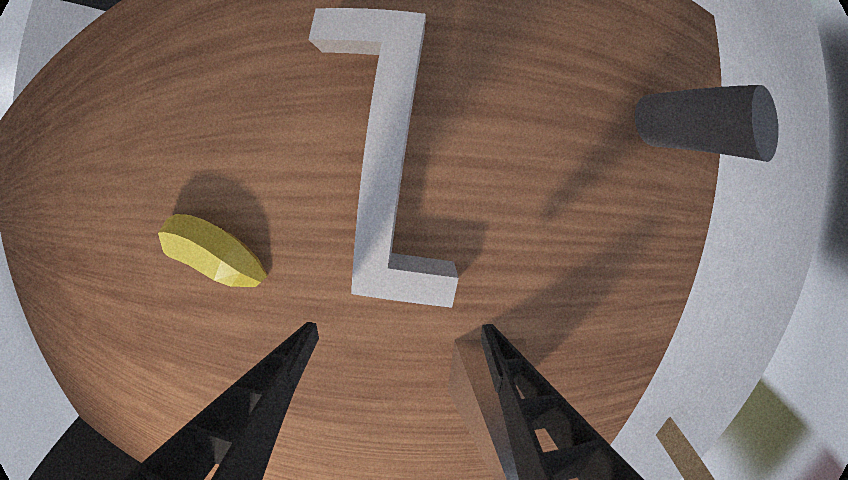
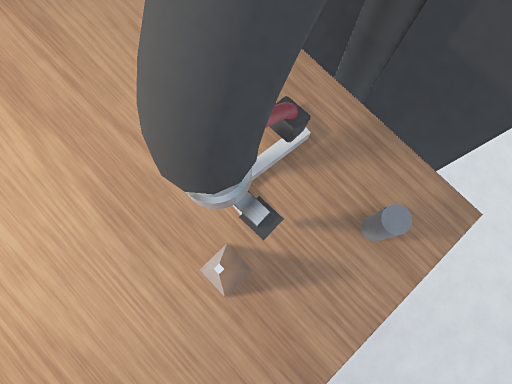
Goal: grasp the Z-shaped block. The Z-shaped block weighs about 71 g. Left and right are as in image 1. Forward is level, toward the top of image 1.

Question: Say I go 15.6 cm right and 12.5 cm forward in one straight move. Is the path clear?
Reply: No.
